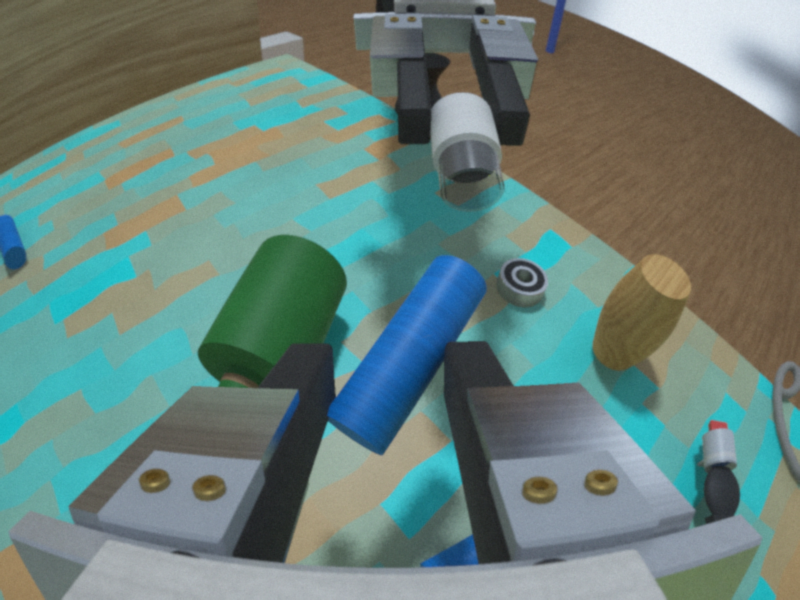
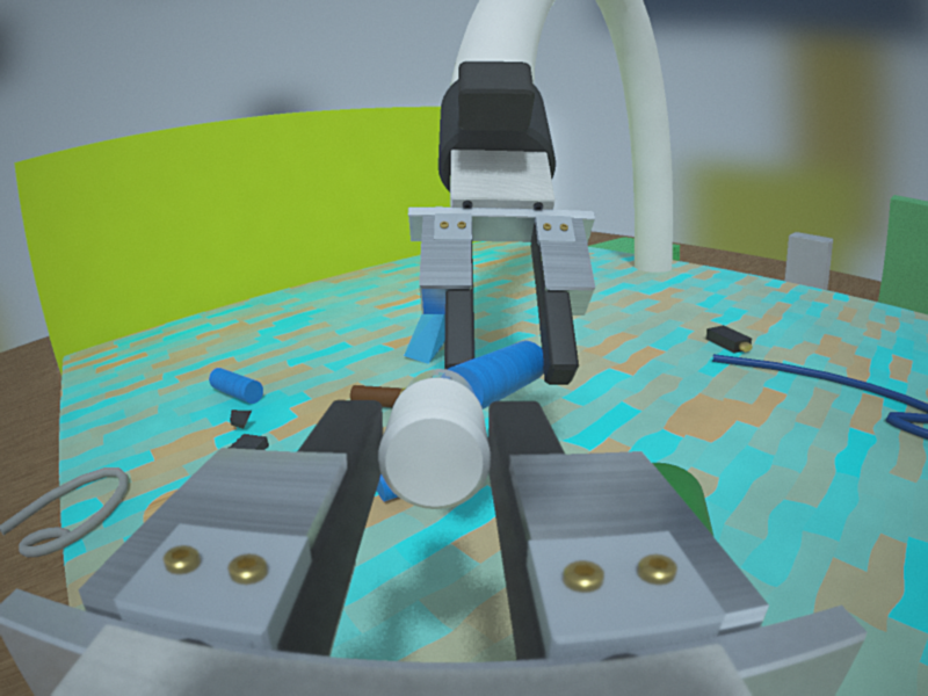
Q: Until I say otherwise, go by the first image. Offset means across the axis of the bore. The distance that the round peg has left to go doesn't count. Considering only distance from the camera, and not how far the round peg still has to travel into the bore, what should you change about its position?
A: Move it closer to the camera
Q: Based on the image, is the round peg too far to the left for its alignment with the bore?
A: Yes
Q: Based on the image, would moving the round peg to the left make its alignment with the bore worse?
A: Yes
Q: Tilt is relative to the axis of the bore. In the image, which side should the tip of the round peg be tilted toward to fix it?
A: Left
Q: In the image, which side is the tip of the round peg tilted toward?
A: Right
